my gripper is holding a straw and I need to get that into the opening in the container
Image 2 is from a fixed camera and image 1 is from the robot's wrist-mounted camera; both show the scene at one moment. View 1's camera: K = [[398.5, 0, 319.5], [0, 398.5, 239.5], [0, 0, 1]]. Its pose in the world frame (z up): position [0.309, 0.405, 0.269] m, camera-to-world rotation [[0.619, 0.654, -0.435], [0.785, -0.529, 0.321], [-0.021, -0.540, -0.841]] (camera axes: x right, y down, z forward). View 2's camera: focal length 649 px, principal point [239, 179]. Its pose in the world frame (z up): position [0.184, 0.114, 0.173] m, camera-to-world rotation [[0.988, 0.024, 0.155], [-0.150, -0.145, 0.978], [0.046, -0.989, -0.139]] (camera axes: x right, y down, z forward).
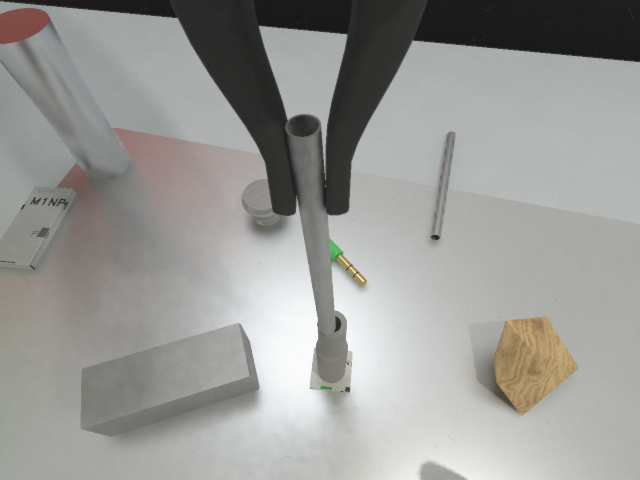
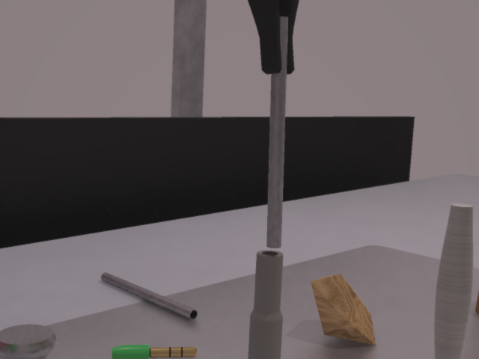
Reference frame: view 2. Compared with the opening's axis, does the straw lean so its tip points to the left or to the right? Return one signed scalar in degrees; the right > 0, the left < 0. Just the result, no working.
1
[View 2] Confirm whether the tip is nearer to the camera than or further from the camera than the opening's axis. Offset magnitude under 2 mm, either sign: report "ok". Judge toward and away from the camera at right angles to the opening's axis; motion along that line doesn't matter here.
nearer
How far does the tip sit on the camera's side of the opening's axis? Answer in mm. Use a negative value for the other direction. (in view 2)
3
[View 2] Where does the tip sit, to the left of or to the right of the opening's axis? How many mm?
right, 2 mm
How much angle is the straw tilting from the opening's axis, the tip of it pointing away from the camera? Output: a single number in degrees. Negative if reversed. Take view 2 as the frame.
2
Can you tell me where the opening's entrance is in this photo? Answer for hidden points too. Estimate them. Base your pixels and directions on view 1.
[332, 323]
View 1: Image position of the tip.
[327, 326]
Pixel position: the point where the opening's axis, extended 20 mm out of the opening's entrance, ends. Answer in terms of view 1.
[332, 307]
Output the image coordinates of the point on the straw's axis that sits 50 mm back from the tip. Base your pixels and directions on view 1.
[321, 276]
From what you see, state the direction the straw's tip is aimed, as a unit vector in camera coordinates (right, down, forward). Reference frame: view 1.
[0.06, 0.55, 0.83]
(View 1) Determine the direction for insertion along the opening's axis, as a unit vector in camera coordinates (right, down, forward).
[0.02, 0.54, 0.84]
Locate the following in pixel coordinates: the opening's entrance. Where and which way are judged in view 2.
[269, 253]
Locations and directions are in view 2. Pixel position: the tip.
[273, 246]
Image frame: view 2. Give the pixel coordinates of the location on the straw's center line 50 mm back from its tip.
[276, 153]
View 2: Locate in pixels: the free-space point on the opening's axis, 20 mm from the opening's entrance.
[271, 217]
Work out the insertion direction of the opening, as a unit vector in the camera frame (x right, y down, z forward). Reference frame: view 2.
[-0.05, 0.99, 0.14]
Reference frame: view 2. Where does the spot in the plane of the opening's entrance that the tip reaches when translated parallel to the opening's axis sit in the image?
[273, 255]
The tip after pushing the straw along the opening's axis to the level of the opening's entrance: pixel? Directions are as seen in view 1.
[327, 330]
